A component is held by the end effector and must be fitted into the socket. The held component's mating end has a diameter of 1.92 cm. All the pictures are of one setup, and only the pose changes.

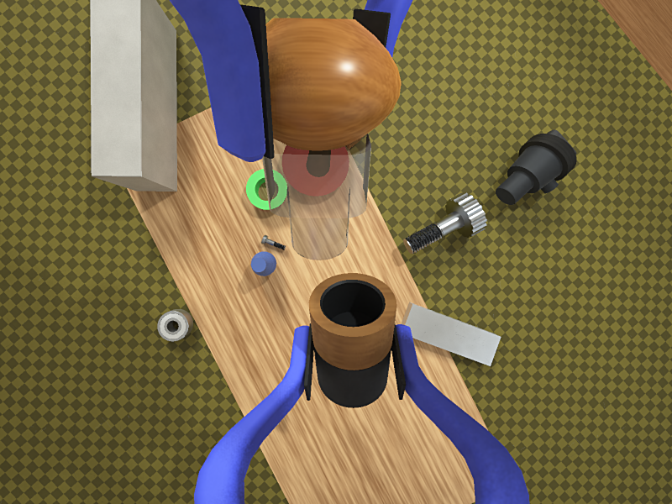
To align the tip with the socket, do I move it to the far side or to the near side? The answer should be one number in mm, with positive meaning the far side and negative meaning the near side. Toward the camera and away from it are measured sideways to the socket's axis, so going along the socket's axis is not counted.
-8.6
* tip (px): [320, 243]
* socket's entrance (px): [352, 301]
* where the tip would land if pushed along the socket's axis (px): [323, 286]
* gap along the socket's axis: 19.8 mm

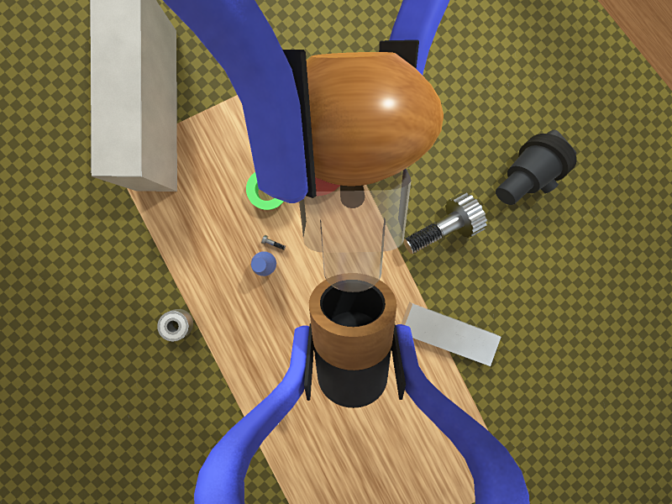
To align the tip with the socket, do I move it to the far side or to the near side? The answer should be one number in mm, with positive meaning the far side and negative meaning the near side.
0.0
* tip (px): [352, 273]
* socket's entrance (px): [352, 301]
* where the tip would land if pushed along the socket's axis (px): [352, 301]
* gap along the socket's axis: 13.2 mm

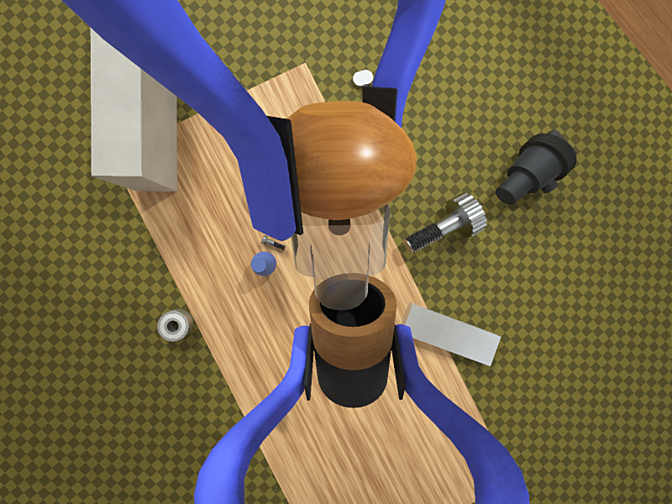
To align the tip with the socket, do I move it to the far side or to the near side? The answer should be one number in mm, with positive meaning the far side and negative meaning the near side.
-2.6
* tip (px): [341, 291]
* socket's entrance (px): [352, 301]
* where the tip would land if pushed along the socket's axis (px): [341, 296]
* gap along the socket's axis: 2.4 mm

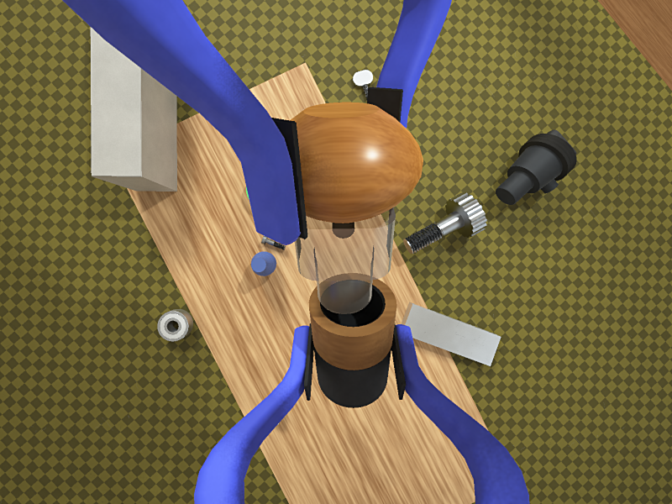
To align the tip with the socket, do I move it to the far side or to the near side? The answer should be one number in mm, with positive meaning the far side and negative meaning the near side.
-0.8
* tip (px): [344, 294]
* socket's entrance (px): [352, 301]
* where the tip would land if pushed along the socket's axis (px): [344, 299]
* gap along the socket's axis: 2.4 mm
